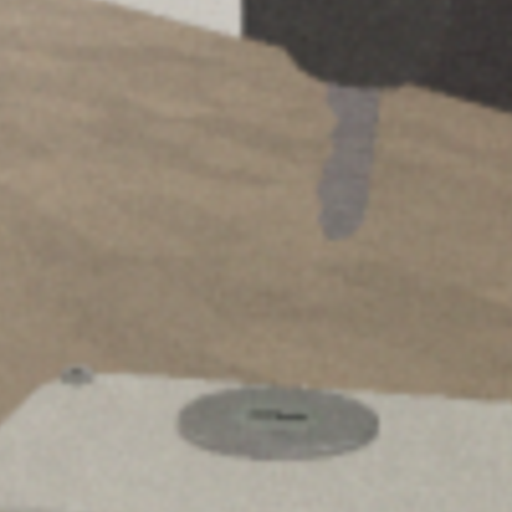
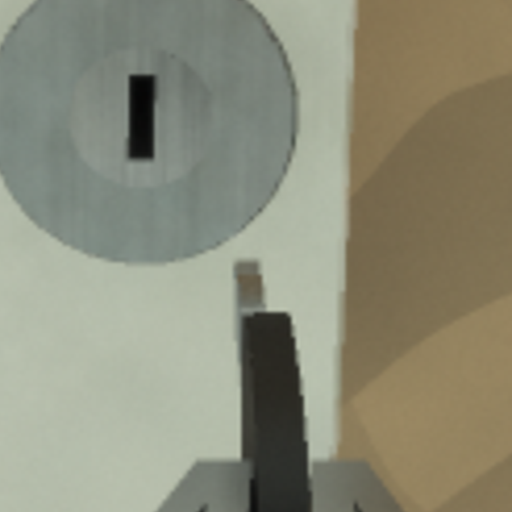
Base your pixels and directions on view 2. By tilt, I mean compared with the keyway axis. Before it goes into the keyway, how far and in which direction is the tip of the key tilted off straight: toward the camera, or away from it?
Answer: 3.9° toward the camera
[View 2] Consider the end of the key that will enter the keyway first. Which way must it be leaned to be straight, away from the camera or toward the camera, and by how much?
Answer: Away from the camera, 3.9°
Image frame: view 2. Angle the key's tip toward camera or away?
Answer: away
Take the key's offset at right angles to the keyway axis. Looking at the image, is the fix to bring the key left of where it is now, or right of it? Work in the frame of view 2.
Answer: The fix is to bring it left.
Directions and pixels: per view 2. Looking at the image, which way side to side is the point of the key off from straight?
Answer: Left
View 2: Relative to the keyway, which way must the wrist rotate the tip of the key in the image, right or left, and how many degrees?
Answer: Right, 4.2 degrees
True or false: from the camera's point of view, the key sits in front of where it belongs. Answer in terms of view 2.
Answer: False
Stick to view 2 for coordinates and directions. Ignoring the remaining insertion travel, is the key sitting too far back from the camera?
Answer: Yes.
